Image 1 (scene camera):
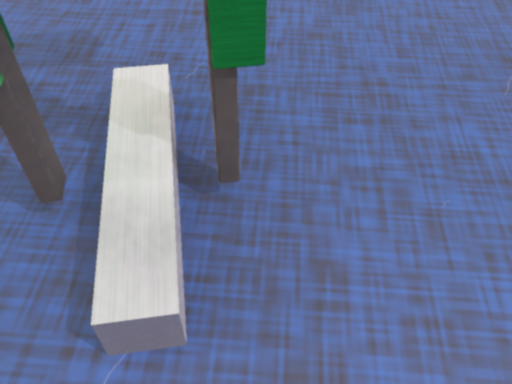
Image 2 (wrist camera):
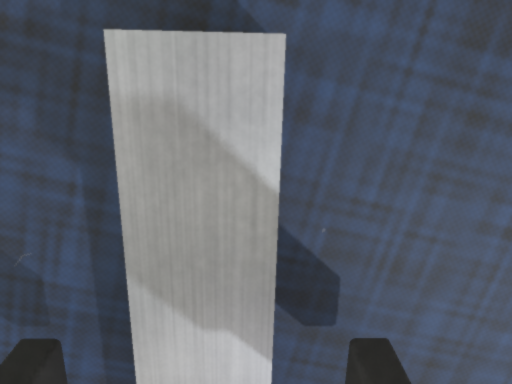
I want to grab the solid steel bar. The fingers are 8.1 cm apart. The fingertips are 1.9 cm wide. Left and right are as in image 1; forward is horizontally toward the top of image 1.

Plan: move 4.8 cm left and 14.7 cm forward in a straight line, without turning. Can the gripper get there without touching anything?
Yes
